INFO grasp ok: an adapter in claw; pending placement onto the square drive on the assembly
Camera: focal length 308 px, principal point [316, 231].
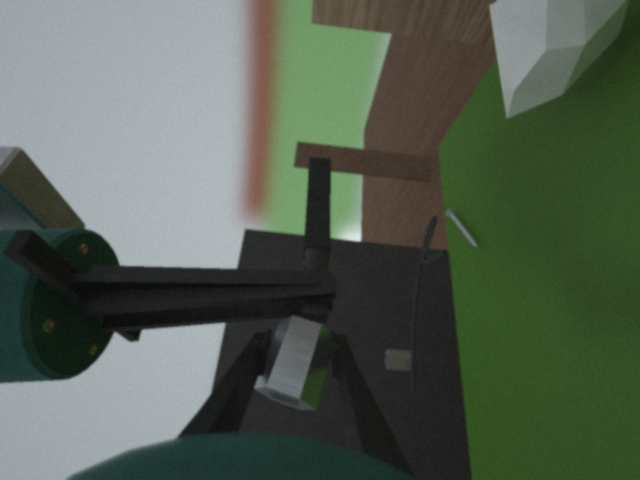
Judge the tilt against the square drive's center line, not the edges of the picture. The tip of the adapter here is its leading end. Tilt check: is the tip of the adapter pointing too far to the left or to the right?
right

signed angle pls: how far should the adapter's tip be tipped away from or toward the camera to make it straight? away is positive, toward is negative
-3.2°

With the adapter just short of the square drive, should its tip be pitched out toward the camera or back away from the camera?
Out toward the camera

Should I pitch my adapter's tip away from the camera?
No.

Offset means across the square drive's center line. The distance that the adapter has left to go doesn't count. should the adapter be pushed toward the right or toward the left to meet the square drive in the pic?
toward the right
